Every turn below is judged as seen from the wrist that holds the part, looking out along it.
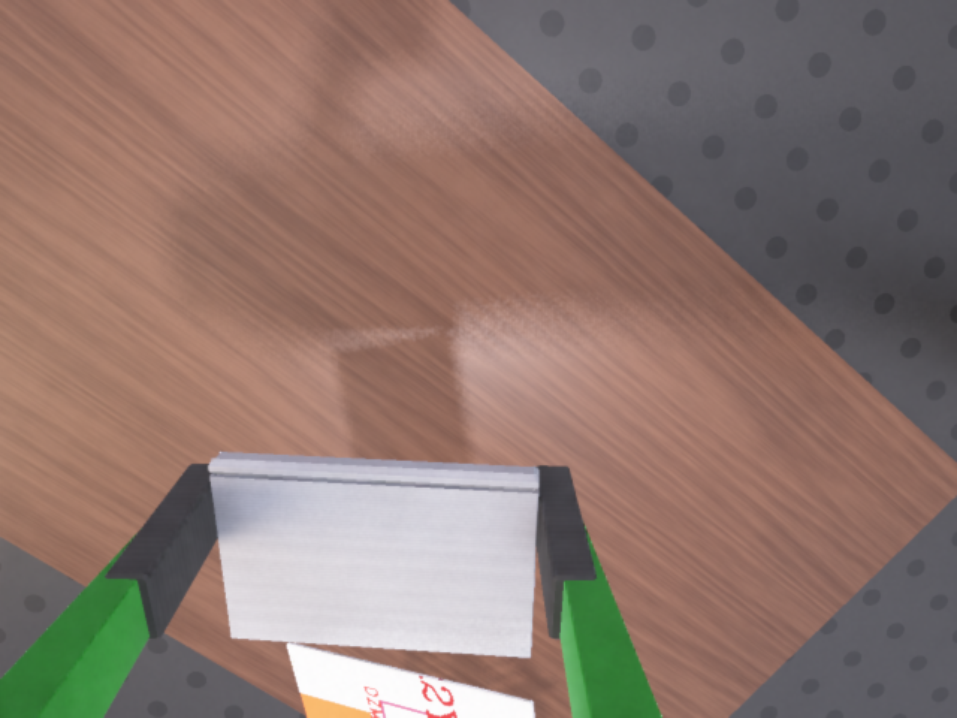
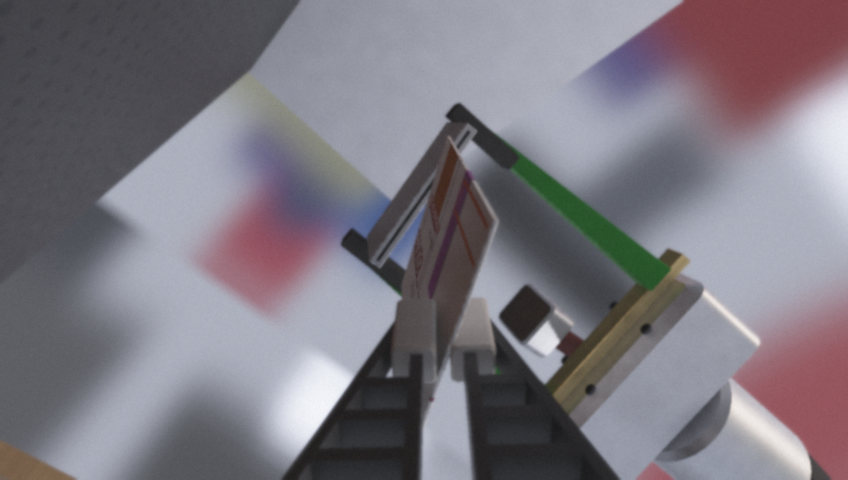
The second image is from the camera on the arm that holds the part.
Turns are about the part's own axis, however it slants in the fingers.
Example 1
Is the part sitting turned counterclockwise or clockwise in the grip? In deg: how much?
Clockwise, 19°
